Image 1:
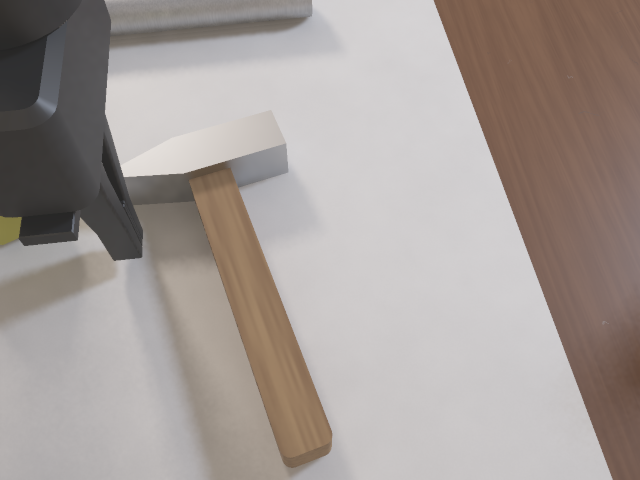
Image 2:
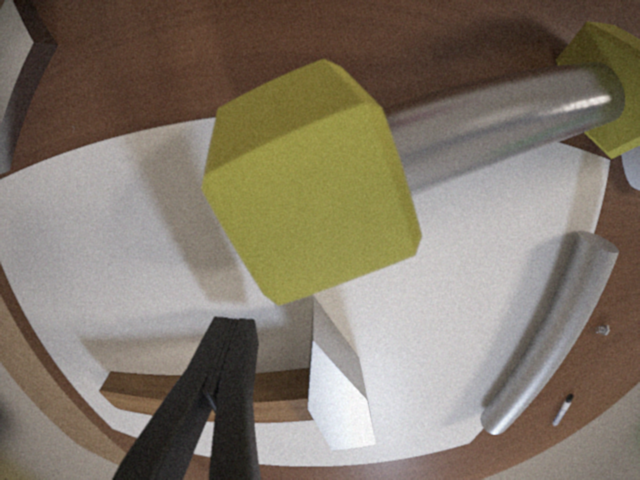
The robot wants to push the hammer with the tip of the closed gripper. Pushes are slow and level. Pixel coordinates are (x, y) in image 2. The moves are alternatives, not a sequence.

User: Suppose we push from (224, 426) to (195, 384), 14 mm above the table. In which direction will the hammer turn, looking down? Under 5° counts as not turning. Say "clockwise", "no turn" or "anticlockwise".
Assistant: clockwise

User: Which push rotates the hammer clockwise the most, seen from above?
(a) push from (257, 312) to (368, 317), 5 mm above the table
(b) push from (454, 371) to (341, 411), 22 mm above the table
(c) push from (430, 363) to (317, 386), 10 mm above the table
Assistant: (a)

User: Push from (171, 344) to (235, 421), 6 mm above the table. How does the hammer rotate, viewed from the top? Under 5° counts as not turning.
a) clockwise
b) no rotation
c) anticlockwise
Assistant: c

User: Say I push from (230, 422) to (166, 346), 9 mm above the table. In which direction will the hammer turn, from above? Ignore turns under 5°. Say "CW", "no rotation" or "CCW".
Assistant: CW

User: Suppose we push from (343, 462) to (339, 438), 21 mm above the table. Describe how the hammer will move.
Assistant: It slides along with almost no turn.
